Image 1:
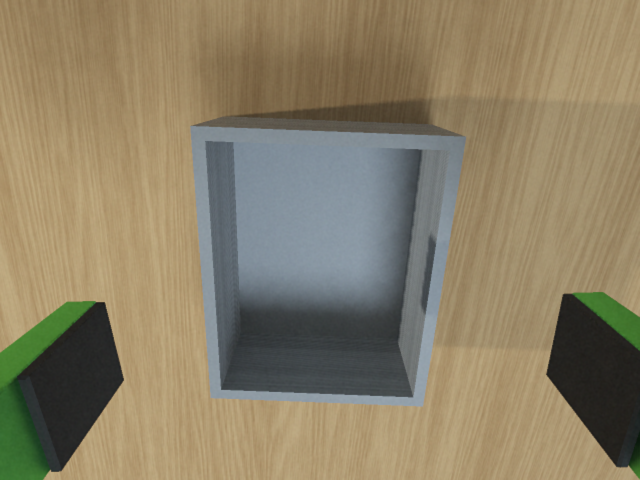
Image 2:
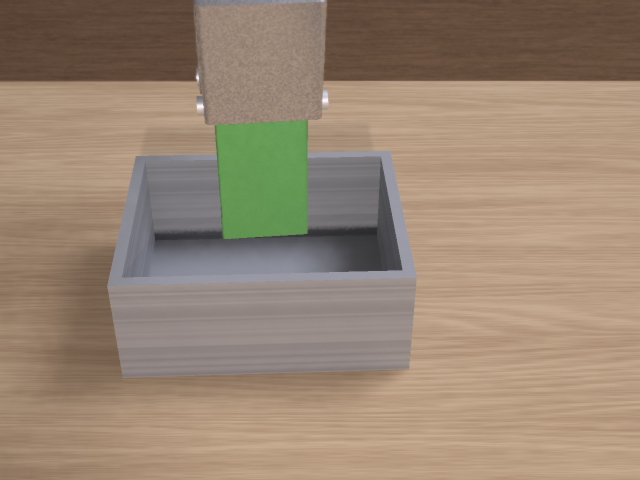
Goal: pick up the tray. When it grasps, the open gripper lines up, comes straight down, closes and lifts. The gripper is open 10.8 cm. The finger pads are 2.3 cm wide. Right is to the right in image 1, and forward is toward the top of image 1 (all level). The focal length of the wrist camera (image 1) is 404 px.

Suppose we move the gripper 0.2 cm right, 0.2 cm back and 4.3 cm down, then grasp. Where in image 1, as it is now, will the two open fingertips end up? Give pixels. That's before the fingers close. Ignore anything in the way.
[183, 274] and [493, 268]

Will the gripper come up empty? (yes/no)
no
